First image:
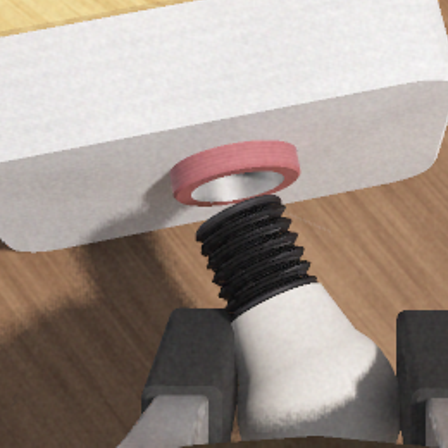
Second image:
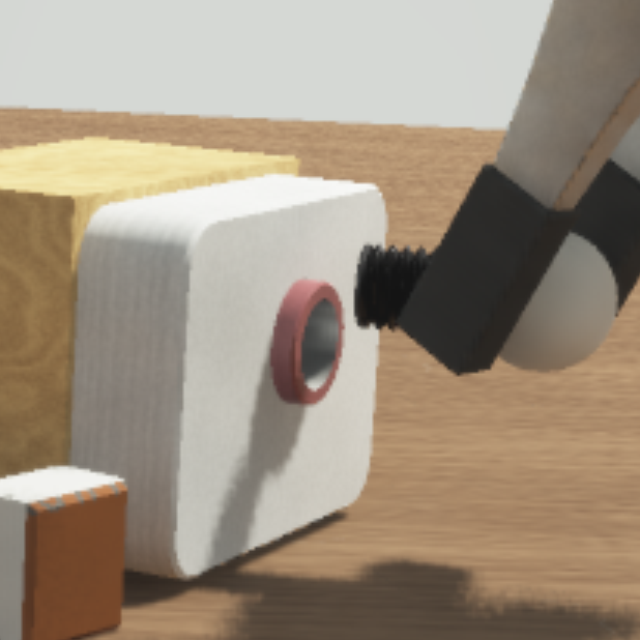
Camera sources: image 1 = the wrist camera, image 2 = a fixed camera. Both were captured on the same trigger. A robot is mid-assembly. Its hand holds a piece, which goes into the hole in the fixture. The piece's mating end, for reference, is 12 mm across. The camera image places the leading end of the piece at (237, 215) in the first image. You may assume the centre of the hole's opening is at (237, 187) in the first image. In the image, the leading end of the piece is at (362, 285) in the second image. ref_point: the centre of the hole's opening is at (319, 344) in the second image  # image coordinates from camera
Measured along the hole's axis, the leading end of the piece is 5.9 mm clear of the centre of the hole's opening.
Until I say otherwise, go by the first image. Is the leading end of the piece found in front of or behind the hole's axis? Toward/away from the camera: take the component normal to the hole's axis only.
in front
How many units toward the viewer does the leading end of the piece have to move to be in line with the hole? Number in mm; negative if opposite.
-8.8
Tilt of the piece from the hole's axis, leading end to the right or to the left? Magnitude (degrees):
13° left
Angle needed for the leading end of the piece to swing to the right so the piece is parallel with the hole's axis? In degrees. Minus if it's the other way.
+13
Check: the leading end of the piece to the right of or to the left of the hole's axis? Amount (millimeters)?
0.7 mm left
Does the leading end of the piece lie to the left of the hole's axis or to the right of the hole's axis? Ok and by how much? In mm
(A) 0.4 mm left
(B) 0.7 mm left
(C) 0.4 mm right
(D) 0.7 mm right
B
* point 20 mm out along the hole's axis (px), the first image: (265, 340)
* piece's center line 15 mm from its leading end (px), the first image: (286, 329)
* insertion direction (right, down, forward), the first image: [-0.19, -0.88, 0.43]
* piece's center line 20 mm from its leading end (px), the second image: (509, 297)
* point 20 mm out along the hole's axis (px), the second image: (456, 362)
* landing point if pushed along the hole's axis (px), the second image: (322, 280)
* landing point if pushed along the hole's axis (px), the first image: (229, 169)
